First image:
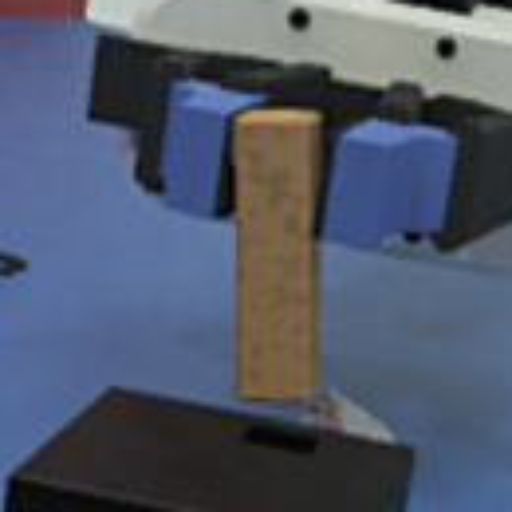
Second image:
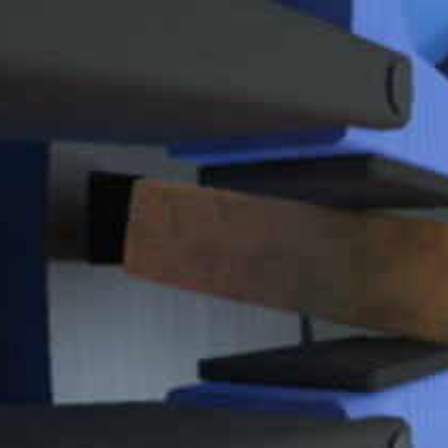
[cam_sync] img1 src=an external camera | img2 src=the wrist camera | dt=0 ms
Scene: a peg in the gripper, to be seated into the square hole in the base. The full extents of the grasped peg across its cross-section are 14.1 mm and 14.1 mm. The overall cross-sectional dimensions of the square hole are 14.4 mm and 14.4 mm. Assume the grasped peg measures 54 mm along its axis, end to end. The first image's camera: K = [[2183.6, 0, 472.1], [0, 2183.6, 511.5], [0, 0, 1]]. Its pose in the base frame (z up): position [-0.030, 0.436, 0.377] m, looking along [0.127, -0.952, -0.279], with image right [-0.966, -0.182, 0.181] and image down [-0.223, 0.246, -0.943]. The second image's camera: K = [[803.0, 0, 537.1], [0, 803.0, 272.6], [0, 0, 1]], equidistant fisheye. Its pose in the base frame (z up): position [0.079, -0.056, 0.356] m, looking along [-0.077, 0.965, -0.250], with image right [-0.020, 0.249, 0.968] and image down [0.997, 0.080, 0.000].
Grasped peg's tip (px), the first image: (278, 395)
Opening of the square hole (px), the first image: (280, 439)
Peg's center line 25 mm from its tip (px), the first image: (278, 267)
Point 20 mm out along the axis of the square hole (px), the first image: (296, 340)
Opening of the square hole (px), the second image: (118, 219)
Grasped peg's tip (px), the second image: (154, 228)
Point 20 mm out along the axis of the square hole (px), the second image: (216, 214)
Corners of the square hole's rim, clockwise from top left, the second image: (87, 169), (148, 176), (148, 265), (85, 266)
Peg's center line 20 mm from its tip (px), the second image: (260, 247)
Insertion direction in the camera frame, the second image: [-0.97, 0.00, 0.25]
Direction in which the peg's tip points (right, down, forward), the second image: [-0.96, -0.16, 0.24]
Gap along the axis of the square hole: 8 mm
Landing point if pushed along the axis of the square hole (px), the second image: (115, 230)
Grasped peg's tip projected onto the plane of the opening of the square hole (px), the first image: (272, 437)
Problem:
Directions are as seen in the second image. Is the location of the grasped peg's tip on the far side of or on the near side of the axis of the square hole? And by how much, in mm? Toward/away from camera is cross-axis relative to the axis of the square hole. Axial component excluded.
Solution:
1 mm to the near side
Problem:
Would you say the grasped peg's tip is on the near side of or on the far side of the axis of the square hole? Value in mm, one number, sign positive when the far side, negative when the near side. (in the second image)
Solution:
-1
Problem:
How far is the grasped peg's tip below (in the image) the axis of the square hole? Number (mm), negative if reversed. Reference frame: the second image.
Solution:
+2
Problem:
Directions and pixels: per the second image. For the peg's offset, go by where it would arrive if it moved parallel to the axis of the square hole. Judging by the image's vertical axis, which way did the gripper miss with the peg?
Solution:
Down
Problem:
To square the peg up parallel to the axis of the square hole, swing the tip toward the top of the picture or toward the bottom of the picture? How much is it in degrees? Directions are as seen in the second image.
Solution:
9.0 degrees down
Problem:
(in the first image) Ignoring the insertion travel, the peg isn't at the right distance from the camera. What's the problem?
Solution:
It's too far from the camera.
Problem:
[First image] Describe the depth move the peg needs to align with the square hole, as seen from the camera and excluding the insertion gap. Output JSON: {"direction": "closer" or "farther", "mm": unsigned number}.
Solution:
{"direction": "closer", "mm": 1}
